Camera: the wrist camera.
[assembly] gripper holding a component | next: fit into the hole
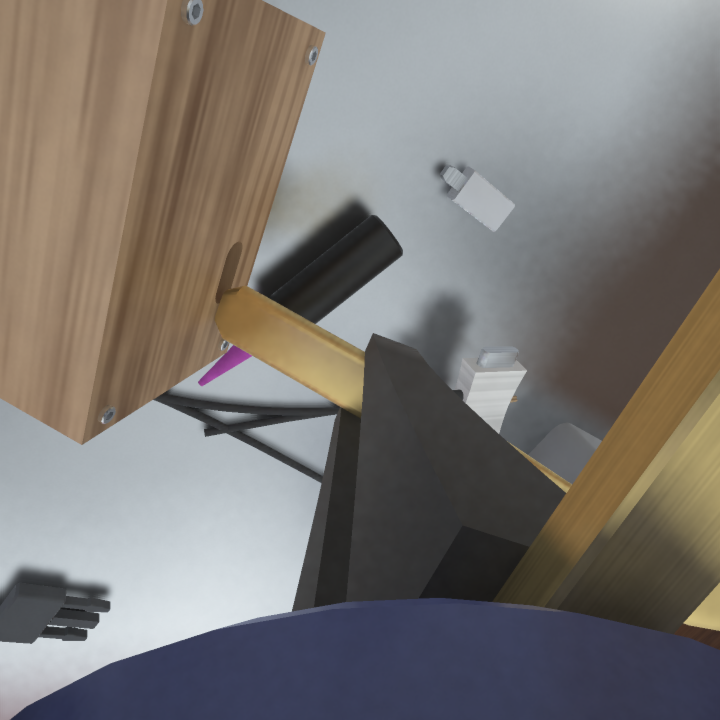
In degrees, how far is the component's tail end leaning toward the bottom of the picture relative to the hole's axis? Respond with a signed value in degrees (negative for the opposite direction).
2

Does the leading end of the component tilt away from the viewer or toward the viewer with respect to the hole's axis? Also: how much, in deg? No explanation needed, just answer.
1° away

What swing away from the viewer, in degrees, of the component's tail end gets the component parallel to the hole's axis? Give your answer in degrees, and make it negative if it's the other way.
1

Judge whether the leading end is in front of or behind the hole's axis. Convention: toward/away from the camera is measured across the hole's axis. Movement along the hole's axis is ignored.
Behind

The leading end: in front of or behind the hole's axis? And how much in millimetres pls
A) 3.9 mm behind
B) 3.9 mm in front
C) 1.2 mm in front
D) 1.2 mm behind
A

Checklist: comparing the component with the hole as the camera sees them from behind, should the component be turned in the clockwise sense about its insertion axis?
No

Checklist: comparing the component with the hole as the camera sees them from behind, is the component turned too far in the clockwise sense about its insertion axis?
Yes
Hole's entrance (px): (228,273)
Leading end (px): (222,305)
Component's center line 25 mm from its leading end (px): (302,351)

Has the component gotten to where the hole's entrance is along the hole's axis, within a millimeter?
Yes
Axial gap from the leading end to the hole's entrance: 0.8 mm
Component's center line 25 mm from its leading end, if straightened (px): (304,348)
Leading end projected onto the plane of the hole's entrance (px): (219,304)
